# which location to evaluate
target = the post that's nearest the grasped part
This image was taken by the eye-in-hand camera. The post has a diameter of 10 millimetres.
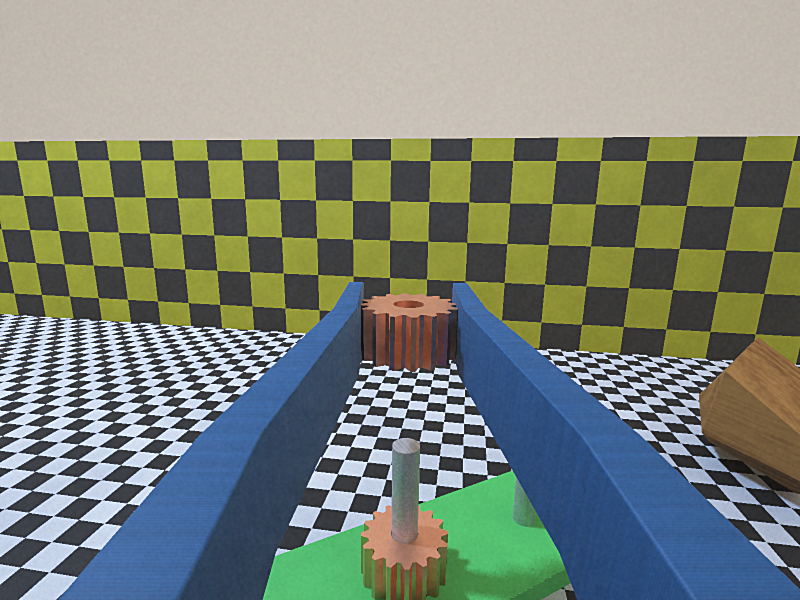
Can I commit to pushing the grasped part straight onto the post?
Yes. It's lined up and straight, so guide it straight on.

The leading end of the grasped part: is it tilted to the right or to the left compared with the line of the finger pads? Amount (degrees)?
0 degrees

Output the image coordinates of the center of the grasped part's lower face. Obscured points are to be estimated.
[408, 352]

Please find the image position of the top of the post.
[406, 445]

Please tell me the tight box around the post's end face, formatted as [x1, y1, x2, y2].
[392, 438, 420, 453]

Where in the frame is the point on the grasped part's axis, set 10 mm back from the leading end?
[408, 324]

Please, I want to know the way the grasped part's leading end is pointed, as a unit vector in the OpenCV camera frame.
[-0.01, 0.97, 0.23]

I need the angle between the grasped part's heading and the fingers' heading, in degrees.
96

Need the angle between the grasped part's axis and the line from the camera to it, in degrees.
70

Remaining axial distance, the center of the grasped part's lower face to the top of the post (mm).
35.1 mm

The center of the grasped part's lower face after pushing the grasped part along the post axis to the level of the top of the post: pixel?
[406, 445]

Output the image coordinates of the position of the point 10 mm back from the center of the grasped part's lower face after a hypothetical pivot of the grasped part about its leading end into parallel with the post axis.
[408, 324]
